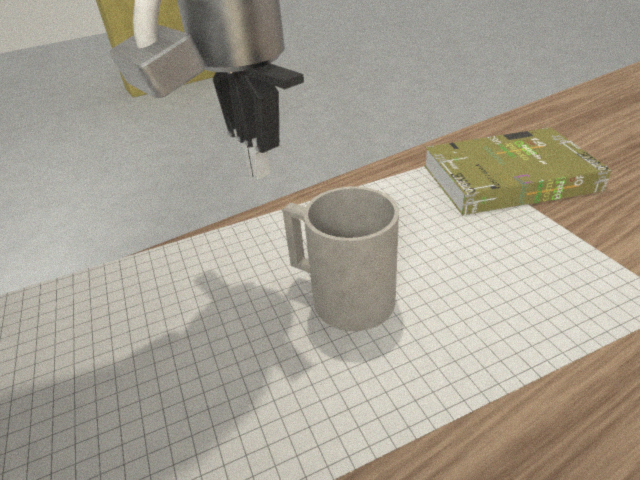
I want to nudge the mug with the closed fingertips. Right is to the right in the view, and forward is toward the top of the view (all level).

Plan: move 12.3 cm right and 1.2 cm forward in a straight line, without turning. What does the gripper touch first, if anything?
Nothing
